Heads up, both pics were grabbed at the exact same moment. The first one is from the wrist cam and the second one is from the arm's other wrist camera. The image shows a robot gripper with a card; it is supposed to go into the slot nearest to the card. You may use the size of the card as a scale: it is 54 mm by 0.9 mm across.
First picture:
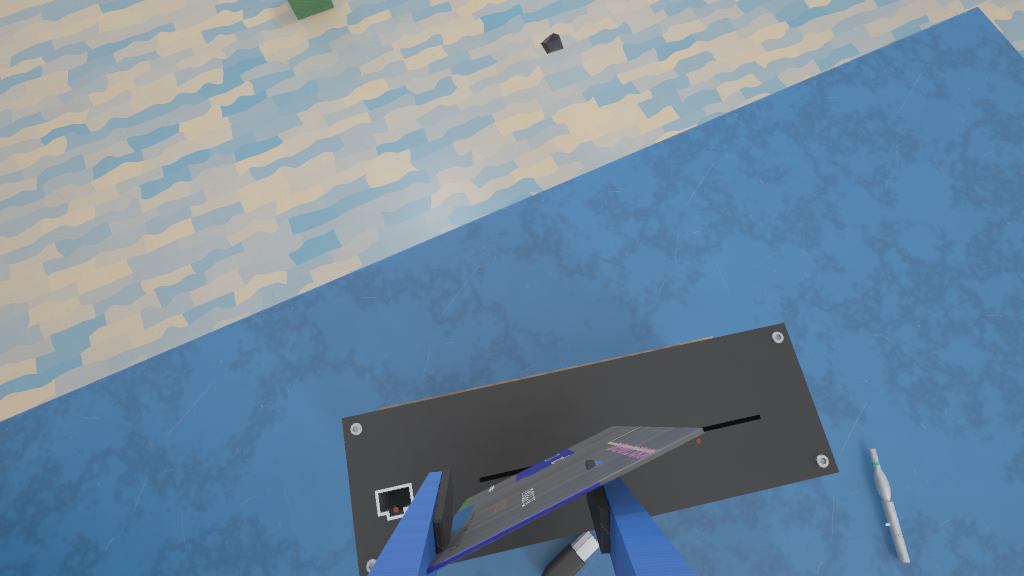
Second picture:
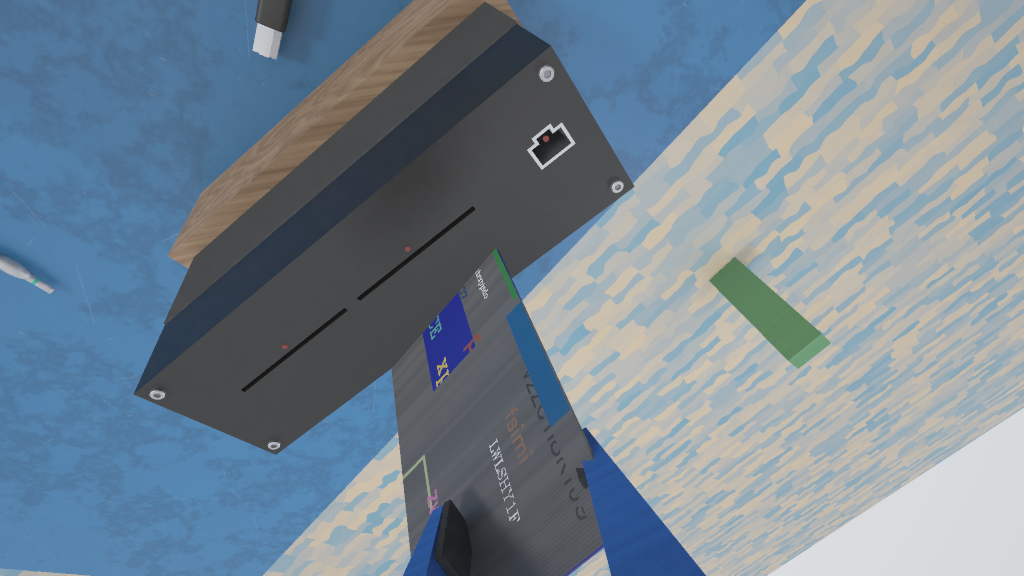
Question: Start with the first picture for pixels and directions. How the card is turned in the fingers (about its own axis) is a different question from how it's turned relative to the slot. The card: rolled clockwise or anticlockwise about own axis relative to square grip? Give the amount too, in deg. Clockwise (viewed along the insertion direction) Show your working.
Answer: Across its leading end, its midline runs from [471, 498] to [609, 429]
Square in the fingers, that would run from [464, 468] to [618, 458]
So it's rolled about 22° anticlockwise
=> Anticlockwise, 22 degrees
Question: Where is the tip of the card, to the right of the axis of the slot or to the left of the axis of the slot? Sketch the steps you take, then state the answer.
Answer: Leading end at [541, 463], slot at [547, 464]
Gap along the axis ≈ 33.0 mm
Pushed straight in, it lands at [537, 457]
Its miss has a component of 10.3 px to the left
Scale that way ≈ 2.53 px/mm
Offset = 10.3 / 2.53 = 4.1 mm
=> Left
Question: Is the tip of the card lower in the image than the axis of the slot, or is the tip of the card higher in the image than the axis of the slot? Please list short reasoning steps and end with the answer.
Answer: Leading end at [541, 463], slot at [547, 464]
Gap along the axis ≈ 33.0 mm
Pushed straight in, it lands at [537, 457]
Its miss has a component of 7.8 px toward the top of the picture
Scale that way ≈ 2.68 px/mm
Offset = 7.8 / 2.68 = 2.9 mm
=> Higher
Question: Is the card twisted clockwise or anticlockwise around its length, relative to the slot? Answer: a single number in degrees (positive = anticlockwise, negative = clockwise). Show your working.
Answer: Across its leading end, its midline runs from [471, 498] to [609, 429]
Matched to the slot, that would run from [465, 480] to [616, 446]
So it's rolled about 13° anticlockwise
=> +13
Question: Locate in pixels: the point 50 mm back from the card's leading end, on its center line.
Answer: [550, 479]
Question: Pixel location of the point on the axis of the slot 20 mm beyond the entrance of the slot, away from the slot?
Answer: [551, 469]
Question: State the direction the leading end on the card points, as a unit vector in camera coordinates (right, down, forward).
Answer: [0.01, 0.27, 0.96]
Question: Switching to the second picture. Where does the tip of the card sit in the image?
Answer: [442, 312]
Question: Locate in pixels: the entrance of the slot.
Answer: [414, 254]
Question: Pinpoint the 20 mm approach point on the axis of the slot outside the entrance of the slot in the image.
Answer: [421, 287]
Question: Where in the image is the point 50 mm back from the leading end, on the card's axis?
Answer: [475, 445]
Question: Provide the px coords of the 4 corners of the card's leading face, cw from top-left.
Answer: [492, 251], [495, 252], [396, 366], [393, 366]
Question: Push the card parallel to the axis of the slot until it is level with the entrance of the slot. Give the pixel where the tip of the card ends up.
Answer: [428, 255]
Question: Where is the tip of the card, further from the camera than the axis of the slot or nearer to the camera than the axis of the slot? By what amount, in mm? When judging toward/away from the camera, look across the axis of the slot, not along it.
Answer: Further, 1.4 mm
